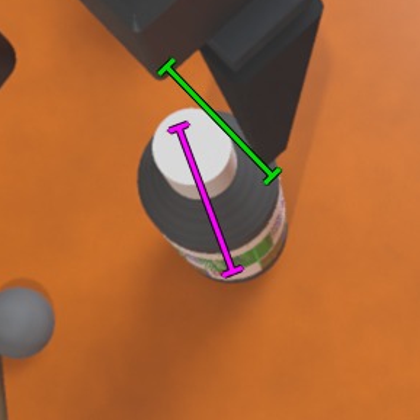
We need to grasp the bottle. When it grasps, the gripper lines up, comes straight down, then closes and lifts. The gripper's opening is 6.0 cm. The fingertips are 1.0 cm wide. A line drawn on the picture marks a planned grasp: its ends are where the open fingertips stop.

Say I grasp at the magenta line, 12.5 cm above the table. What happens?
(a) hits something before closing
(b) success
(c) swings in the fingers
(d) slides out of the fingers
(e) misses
b
